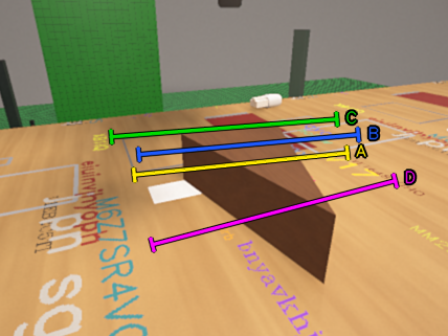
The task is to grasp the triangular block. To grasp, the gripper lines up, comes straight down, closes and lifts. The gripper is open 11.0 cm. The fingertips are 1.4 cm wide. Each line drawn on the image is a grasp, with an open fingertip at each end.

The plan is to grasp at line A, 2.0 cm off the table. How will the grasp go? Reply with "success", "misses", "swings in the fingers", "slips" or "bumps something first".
success
